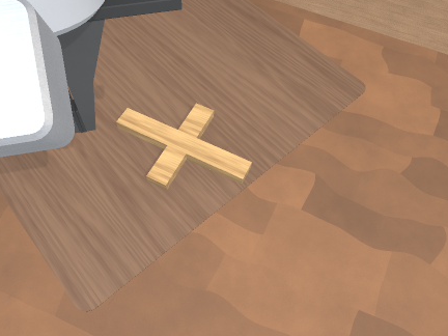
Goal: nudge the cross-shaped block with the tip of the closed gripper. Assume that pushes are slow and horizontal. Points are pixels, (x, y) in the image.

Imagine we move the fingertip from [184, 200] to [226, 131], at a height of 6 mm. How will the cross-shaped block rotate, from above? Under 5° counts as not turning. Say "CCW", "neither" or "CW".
CCW
